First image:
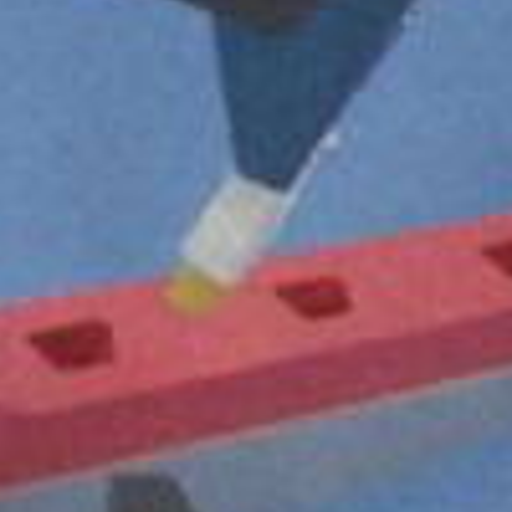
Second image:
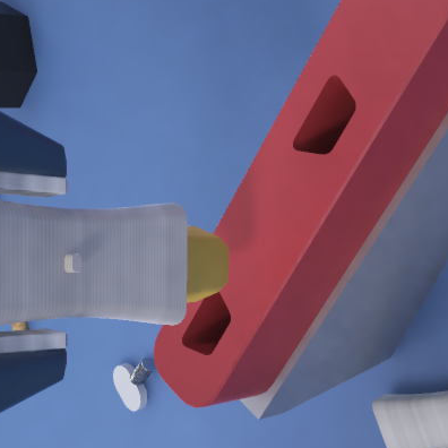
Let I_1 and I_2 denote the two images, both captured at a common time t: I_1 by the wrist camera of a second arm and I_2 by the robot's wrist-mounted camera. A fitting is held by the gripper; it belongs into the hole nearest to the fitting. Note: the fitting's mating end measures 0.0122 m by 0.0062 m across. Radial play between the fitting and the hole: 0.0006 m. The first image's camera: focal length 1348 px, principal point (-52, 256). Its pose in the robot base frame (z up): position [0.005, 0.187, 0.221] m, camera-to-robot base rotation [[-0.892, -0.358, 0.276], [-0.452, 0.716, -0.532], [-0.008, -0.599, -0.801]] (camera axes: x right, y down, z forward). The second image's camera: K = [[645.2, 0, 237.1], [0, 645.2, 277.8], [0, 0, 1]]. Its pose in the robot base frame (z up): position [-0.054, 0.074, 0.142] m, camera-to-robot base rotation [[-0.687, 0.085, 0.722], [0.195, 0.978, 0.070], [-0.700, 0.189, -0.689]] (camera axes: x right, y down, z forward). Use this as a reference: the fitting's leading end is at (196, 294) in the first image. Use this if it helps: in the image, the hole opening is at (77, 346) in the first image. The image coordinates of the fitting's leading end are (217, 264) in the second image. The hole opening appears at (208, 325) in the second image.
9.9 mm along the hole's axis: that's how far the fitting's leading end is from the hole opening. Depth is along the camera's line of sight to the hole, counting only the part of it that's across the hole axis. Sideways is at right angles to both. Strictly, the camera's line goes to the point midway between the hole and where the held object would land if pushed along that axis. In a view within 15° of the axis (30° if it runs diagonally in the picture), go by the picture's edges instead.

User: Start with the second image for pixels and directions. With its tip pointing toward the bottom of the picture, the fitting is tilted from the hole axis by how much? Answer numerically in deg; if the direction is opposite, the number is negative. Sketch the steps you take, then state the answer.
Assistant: Tip at (217, 264)
30 mm back along its center line: (71, 263)
If it were straight, that would be at (67, 255)
The difference has a component of 8.3 px toward the bottom of the picture
At about 8.01 px/mm, that's 8.3 / 8.01 = 1.0 mm
Its rear end leans asin(1.0 / 30) = 2° that way, so its tip points toward the top of the picture
Answer: -2

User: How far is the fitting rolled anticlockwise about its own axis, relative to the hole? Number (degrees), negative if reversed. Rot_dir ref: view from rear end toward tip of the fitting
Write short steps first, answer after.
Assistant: Across its tip, its midline runs from (217, 291) to (217, 237)
Matched to the hole, that would run from (205, 286) to (229, 241)
So it's rolled about 34° anticlockwise
Answer: 34

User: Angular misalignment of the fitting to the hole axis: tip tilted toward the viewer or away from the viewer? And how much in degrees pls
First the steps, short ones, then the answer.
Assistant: If it were straight, the fitting would be seen about 39° from end-on
It's seen about 37° from end-on
Its rear end leans 39 - 37 = 2° toward the viewer, so its tip points away from the viewer
Answer: Away, 2 degrees

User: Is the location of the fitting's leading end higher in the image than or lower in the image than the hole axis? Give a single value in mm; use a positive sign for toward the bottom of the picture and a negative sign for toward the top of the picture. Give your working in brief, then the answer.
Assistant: Tip at (217, 264), hole at (208, 325)
Gap along the axis ≈ 9.9 mm
Pushed straight in, it lands at (253, 266)
Its miss has a component of 58.6 px toward the top of the picture
Scale that way ≈ 5.59 px/mm
Offset = 58.6 / 5.59 = 10.5 mm
Answer: -10.5

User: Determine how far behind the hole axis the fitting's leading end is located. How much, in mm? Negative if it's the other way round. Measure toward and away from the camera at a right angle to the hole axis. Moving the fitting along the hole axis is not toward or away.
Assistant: -10.1
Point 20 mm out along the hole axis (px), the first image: (124, 249)
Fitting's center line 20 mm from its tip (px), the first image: (256, 196)
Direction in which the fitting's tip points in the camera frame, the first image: [-0.23, 0.63, 0.74]
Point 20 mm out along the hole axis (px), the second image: (128, 330)
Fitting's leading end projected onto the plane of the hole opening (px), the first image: (171, 339)
